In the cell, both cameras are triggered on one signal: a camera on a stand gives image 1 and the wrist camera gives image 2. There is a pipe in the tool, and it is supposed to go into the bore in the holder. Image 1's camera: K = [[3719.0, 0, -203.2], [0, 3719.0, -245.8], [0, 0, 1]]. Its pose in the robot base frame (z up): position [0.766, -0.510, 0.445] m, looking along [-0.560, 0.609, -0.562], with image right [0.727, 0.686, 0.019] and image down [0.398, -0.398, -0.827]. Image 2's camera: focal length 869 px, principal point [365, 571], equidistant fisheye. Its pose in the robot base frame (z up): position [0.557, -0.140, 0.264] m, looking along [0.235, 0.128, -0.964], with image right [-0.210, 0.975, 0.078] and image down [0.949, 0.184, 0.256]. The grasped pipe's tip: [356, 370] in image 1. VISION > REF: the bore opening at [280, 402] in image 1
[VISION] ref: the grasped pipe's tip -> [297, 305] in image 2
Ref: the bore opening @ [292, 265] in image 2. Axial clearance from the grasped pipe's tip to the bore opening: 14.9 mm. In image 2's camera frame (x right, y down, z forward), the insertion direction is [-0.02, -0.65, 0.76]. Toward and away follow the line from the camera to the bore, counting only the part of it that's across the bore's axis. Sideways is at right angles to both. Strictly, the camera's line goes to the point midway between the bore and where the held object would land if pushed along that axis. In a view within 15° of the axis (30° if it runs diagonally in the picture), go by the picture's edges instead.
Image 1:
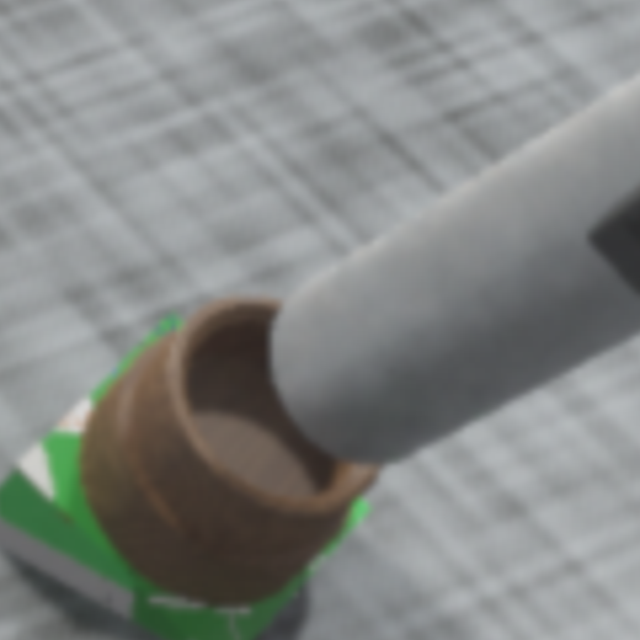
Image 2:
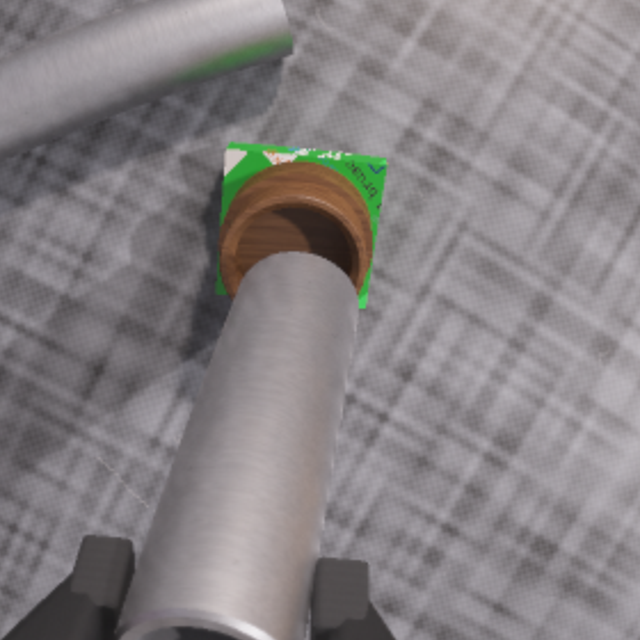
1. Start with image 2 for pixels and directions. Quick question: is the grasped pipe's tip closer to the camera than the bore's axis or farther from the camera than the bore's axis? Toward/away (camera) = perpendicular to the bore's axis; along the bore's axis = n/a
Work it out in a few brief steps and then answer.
Image 2: tip at [297, 305], bore at [292, 265]
Image 1: tip at [356, 370], bore at [280, 402]
Let g be the gap along the axis, d the offset away from image 2's camera, and s the offset to the right in image 2
s ≈ 2.6 mm
In image 2 it looks 9.7 mm out along the axis: 0.35 g + 0.94 d - 0.02 s = 9.7
In image 1 it looks 11.6 mm out along the axis: 0.65 g - 0.01 d + 0.76 s = 11.6
Solving: g = 14.9 mm, d = 4.8 mm
So: farther
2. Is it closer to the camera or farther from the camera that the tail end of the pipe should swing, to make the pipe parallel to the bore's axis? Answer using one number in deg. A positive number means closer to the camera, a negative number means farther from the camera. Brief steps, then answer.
If it were straight, the pipe would be seen about 23° from end-on
It's seen about 32° from end-on
Its tail end leans 32 - 23 = 9° farther from the camera, so its tip points closer to the camera
So: 9
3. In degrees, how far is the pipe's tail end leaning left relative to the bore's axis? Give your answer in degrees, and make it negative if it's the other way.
5
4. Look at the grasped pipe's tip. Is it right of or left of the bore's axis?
right
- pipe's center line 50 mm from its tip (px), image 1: [543, 262]
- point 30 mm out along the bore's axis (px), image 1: [371, 309]
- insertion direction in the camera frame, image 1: [-0.36, 0.59, 0.72]
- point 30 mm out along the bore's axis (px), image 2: [285, 310]
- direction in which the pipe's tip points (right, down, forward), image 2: [0.08, -0.75, 0.66]
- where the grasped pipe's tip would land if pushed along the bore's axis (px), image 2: [300, 283]
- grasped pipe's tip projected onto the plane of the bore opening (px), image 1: [311, 415]
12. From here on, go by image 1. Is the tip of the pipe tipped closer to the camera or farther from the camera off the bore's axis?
farther
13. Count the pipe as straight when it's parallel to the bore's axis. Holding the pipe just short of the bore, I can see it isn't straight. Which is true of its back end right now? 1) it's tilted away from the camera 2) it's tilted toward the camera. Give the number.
2
